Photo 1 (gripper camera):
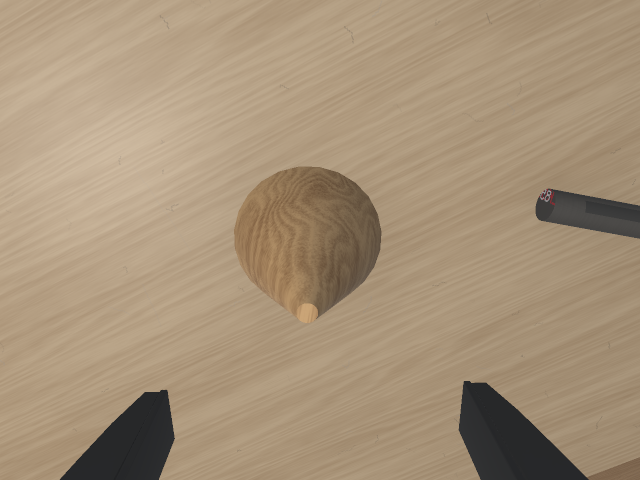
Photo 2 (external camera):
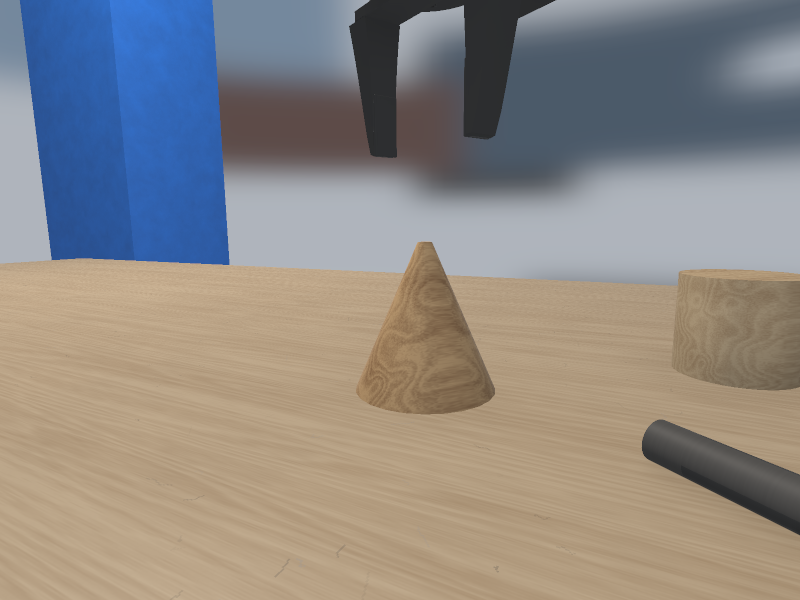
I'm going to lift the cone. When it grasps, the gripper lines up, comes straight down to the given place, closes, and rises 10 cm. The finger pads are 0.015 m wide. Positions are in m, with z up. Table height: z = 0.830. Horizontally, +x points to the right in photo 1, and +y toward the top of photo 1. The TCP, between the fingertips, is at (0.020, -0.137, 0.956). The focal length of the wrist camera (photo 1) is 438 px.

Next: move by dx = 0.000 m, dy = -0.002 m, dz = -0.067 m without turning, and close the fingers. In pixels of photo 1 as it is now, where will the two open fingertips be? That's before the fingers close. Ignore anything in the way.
(223, 297) and (403, 292)

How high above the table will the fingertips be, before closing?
0.059 m

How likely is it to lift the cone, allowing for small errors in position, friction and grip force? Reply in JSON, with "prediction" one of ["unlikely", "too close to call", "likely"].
{"prediction": "likely"}
